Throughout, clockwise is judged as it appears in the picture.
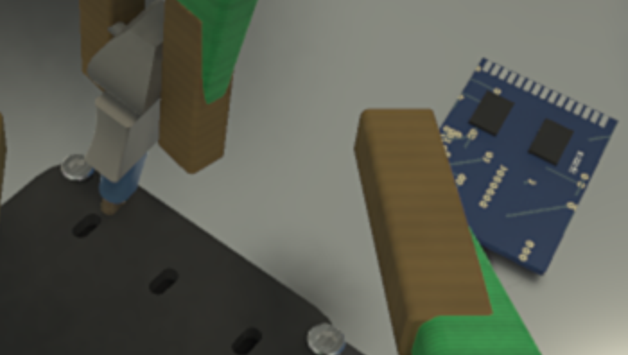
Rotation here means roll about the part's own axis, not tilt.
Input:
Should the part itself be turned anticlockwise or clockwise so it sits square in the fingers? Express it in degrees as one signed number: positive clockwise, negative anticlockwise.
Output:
14.7
